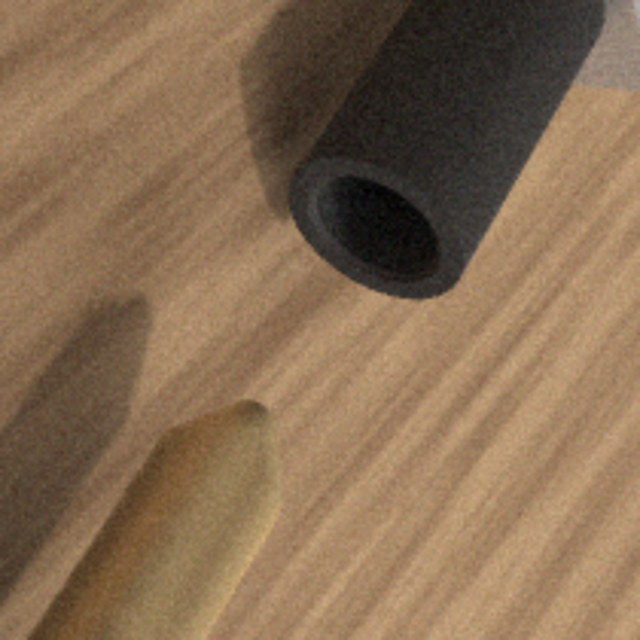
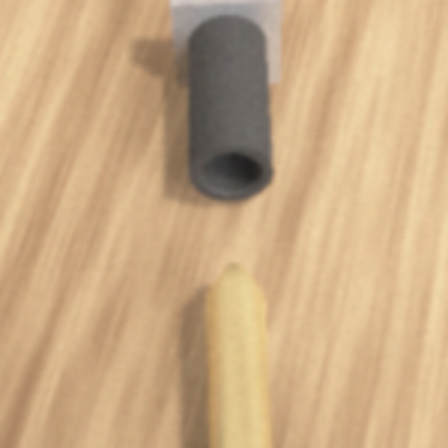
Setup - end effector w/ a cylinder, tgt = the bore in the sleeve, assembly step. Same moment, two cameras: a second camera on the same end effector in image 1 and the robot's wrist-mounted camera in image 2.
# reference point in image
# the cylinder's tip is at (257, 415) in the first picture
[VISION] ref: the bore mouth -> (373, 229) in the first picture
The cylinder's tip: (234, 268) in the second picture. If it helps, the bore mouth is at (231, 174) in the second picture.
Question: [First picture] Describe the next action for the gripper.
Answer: It's lined up and straight, so push it straight in.
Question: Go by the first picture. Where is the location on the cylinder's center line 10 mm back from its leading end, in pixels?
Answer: (178, 541)
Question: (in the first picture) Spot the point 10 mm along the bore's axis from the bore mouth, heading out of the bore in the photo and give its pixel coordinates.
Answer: (306, 336)
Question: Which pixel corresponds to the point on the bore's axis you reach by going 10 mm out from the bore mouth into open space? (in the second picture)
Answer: (233, 229)
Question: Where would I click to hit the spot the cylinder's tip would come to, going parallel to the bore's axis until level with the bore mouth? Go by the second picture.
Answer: (231, 174)
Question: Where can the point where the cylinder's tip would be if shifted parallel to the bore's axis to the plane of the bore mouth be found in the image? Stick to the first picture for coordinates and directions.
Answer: (373, 229)
